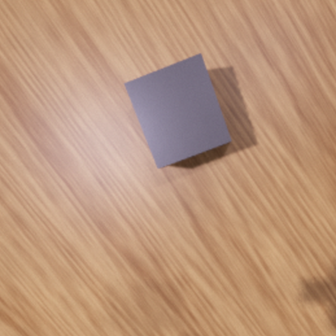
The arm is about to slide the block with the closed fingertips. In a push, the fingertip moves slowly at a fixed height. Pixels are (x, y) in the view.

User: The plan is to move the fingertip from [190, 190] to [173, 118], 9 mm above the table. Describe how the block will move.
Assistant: It slides, and turns clockwise by about 20° (seen from above).
